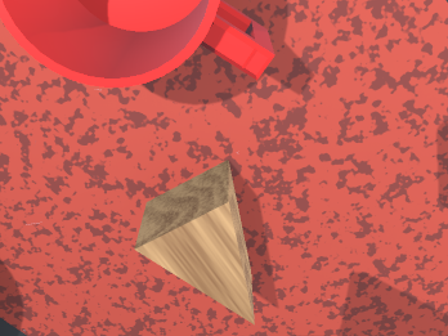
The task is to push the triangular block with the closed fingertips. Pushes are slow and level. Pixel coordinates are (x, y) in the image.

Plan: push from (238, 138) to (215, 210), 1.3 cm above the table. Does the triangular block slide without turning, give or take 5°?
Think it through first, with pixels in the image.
In the image, it goes mostly down.
The center of mass is at (208, 235). Projected to the push's height, it's at (208, 225).
The push's line passes through the center of mass.
Pushing down, through the center of mass, slides it with almost no turn.
Answer: Yes.
